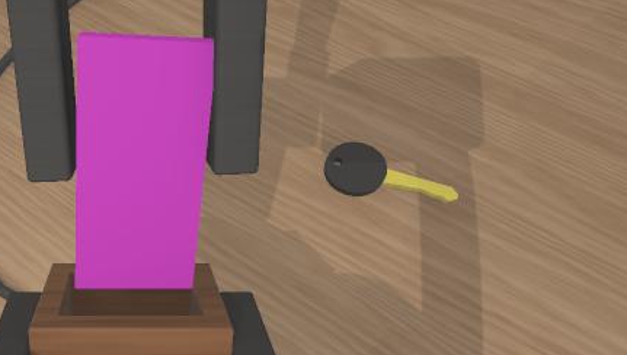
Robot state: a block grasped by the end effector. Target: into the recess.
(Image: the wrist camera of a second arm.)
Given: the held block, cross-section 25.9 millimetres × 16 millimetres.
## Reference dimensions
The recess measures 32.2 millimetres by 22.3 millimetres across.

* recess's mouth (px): (130, 291)
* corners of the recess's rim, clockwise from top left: (69, 271), (192, 271), (203, 315), (57, 315)
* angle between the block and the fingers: 5°
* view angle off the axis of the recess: 62°
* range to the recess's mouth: 11.9 cm
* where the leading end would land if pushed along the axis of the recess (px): (130, 293)
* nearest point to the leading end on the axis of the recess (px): (130, 273)
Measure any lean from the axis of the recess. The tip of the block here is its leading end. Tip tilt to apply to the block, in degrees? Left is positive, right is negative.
-3°
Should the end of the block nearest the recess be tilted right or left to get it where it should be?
right
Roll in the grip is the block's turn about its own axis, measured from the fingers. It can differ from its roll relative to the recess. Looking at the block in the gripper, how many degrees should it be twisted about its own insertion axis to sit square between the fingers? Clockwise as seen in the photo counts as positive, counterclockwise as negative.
5°
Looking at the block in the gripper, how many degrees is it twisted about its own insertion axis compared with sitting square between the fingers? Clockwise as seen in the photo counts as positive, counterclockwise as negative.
-5°
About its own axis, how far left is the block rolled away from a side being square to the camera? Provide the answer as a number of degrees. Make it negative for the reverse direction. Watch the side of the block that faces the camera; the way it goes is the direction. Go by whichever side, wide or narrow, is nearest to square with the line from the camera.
-7
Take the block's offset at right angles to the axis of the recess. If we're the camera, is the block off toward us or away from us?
toward us
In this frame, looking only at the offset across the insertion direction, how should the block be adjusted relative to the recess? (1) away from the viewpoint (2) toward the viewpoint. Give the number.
1
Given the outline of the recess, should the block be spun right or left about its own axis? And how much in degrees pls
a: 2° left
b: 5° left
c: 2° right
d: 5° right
b
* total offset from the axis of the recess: 0.0012 m
